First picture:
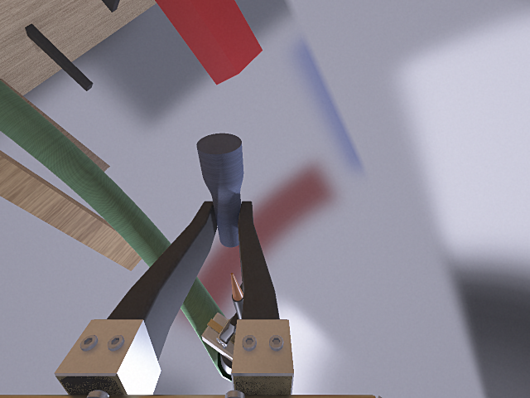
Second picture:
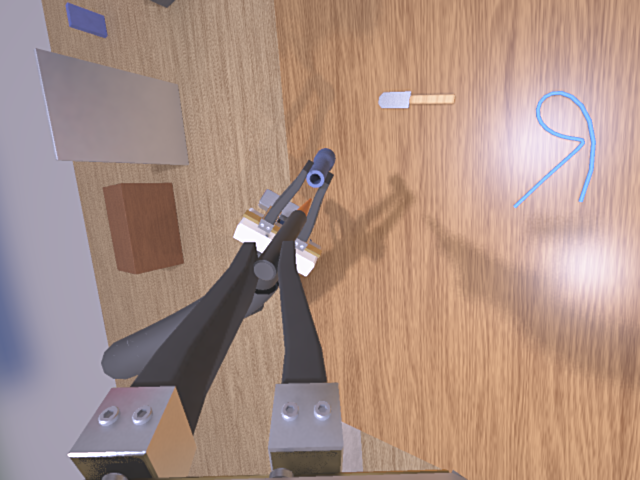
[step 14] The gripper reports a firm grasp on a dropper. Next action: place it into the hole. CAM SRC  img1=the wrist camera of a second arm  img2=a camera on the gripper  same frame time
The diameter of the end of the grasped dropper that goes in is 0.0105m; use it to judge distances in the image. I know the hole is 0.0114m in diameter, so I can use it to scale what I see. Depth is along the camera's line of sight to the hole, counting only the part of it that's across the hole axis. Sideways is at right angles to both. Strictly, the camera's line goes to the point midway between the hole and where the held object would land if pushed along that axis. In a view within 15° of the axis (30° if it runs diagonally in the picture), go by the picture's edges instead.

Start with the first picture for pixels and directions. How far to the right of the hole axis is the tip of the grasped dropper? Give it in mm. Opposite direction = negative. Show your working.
Tip at (231, 273), hole at (231, 237)
Gap along the axis ≈ 48.4 mm
Pushed straight in, it lands at (226, 236)
Its miss has a component of 5.4 px to the left
Scale that way ≈ 1.37 px/mm
Offset = 5.4 / 1.37 = 3.9 mm
Answer: -3.9

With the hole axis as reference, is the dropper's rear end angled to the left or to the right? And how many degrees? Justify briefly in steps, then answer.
Tip at (231, 273)
50 mm back along its center line: (239, 300)
If it were straight, that would be at (236, 302)
The difference has a component of 3.3 px to the right
At about 1.01 px/mm, that's 3.3 / 1.01 = 3.3 mm
Its rear end leans asin(3.3 / 50) = 4° that way, so its tip points to the left
Answer: Right, 4 degrees

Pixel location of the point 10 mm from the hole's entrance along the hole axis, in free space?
(233, 246)

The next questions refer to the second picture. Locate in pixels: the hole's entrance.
(315, 179)

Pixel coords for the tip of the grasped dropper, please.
(310, 199)

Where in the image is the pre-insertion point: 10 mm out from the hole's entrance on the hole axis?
(313, 182)

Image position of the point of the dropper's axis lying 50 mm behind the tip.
(295, 222)

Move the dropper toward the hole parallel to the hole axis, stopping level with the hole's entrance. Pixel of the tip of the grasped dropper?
(319, 180)
